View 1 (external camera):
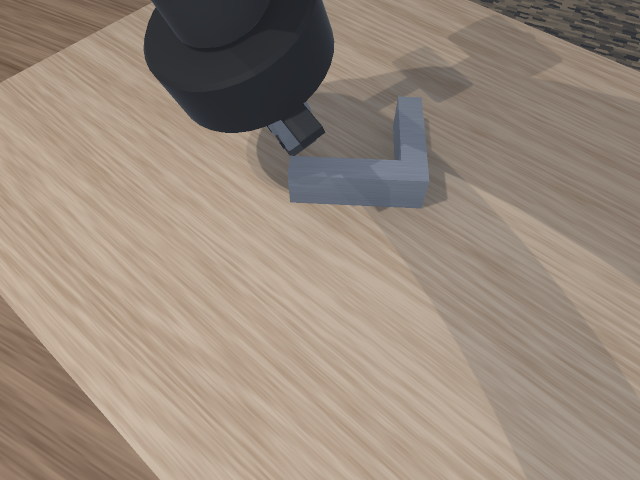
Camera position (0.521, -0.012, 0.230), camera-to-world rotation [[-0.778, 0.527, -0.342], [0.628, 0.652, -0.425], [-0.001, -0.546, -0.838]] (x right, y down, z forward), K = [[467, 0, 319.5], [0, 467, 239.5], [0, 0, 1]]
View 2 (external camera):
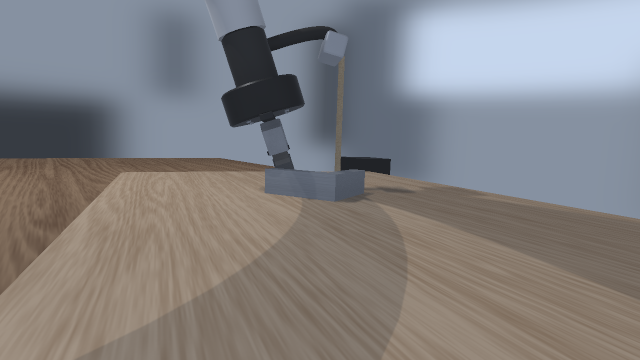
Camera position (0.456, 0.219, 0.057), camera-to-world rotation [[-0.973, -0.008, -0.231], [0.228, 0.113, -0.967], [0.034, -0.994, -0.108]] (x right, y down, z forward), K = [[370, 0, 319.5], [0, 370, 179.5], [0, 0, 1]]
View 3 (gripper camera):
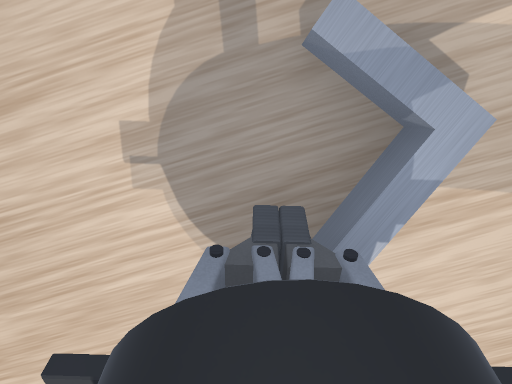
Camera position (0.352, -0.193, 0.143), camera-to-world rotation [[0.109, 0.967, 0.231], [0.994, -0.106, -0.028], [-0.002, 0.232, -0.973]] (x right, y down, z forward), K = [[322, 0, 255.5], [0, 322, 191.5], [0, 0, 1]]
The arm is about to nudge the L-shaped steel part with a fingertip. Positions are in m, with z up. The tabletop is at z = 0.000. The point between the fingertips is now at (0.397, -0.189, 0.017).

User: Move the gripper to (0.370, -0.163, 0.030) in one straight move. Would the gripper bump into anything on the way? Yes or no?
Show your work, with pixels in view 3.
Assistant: Path of the gripper's tip: (277, 224) to (346, 157)
Height above the table: 0.017 m to 0.030 m
Nothing is in the way.
Answer: No
